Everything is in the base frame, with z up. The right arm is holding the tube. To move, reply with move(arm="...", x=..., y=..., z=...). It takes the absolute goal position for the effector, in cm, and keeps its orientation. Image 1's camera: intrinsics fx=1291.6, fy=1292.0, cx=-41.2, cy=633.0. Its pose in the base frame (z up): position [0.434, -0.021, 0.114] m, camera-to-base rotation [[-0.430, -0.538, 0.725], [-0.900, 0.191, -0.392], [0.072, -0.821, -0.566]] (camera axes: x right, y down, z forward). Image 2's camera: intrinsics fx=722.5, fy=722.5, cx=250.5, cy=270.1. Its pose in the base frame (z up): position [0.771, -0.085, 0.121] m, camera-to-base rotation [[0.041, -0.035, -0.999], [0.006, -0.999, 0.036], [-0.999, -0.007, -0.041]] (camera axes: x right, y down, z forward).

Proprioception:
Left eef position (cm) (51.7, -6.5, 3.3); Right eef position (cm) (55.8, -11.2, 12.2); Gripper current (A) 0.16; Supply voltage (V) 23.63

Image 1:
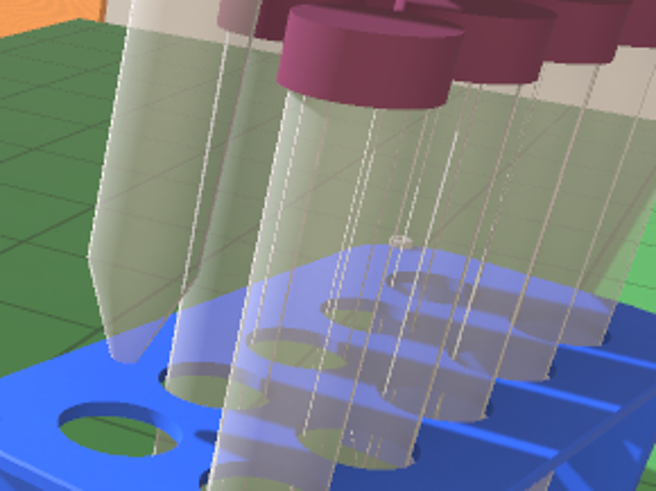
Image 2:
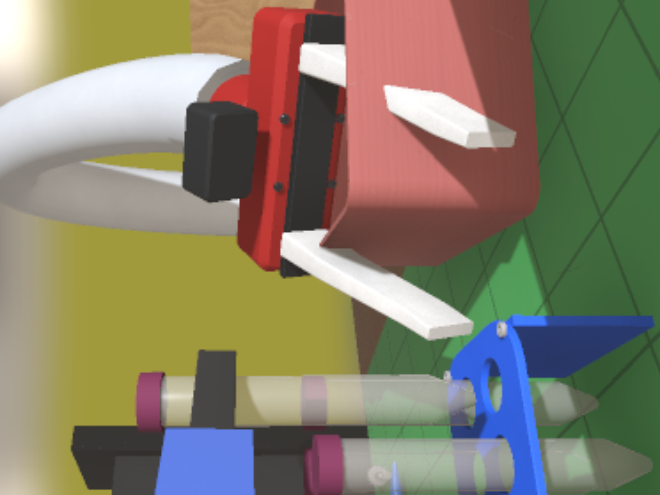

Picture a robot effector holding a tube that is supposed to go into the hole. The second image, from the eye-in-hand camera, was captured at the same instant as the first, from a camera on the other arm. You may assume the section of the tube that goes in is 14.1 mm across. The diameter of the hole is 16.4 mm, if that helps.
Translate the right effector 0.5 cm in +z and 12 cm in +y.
move(arm="right", x=55.8, y=0.8, z=12.7)
